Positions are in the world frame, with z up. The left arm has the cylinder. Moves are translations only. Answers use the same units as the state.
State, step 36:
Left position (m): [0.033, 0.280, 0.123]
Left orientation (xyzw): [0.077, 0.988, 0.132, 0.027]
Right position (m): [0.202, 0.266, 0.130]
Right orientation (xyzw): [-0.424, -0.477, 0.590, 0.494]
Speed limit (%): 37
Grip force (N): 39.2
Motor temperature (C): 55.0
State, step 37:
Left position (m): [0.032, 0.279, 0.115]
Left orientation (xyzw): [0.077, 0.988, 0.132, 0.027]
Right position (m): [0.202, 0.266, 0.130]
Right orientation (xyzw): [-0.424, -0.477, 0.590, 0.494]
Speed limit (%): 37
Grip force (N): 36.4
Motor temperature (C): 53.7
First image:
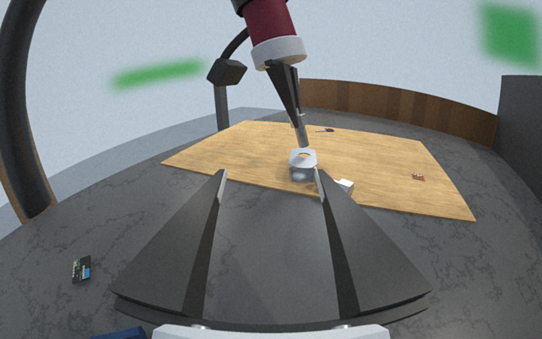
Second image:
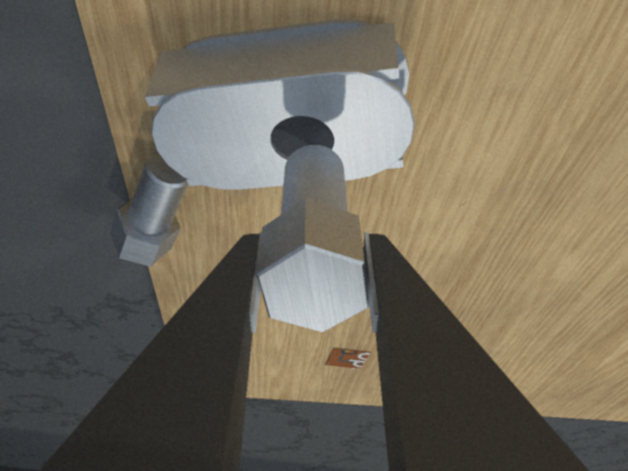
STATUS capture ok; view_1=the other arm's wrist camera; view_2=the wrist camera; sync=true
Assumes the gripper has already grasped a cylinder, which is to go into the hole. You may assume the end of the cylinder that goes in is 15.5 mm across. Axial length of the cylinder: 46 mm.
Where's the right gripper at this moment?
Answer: [0.202, 0.266, 0.130]
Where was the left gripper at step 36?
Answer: [0.033, 0.280, 0.123]
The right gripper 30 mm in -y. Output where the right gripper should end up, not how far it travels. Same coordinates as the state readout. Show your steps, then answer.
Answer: Now at [0.202, 0.266, 0.130]
Move by [0.000, -0.030, 0.000]
x: 0.202 + 0.000 = 0.202
y: 0.266 - 0.030 = 0.236
z: 0.130 + 0.000 = 0.130
=> [0.202, 0.236, 0.130]
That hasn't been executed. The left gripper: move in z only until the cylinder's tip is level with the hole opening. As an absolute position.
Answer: [0.032, 0.279, 0.103]
